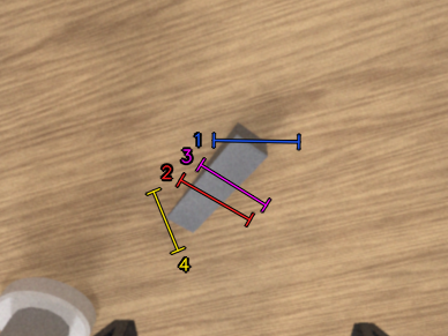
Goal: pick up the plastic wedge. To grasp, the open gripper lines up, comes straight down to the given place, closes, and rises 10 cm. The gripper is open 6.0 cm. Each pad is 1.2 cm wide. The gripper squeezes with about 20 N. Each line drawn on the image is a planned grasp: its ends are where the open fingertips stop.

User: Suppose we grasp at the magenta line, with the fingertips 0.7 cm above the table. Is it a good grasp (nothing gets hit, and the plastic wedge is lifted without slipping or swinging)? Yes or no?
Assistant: Yes
